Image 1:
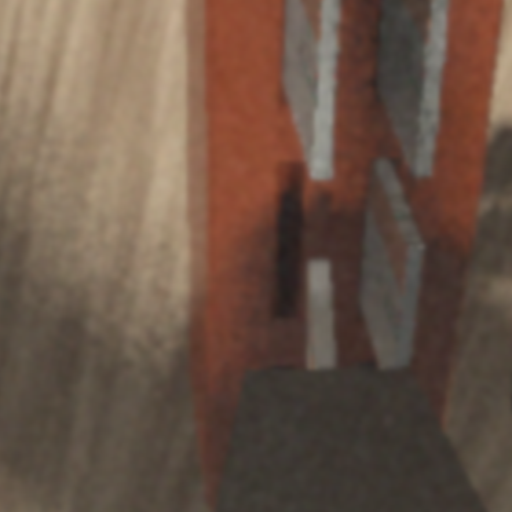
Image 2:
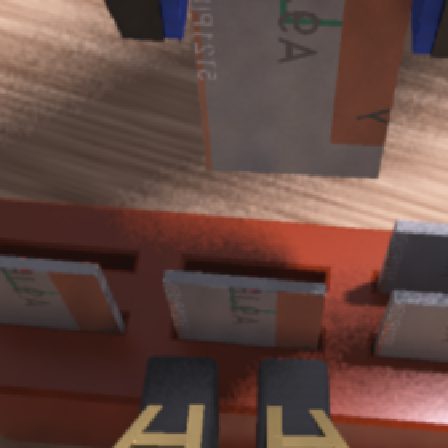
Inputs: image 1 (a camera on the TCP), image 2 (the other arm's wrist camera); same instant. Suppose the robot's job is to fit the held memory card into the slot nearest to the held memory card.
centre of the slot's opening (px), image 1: (290,245)
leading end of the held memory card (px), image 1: (317,346)
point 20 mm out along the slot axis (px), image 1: (313,335)
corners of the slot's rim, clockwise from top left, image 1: (281,165), (306,164), (298,320), (275,321)
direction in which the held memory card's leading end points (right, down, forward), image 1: [0.05, -0.69, 0.72]
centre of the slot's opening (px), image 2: (254,272)
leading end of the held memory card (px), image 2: (292,169)
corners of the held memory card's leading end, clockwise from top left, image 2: (207,159), (377,168), (377,180), (206,171)
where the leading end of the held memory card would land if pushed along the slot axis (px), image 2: (287,268)
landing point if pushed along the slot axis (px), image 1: (282,210)

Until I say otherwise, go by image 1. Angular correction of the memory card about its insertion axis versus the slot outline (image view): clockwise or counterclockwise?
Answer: clockwise

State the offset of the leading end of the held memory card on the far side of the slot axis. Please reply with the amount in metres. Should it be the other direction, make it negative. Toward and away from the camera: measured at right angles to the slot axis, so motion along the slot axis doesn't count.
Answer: -0.0058

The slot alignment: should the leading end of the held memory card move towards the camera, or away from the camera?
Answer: away

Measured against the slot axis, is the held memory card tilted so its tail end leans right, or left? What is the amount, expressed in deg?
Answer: left, 7°
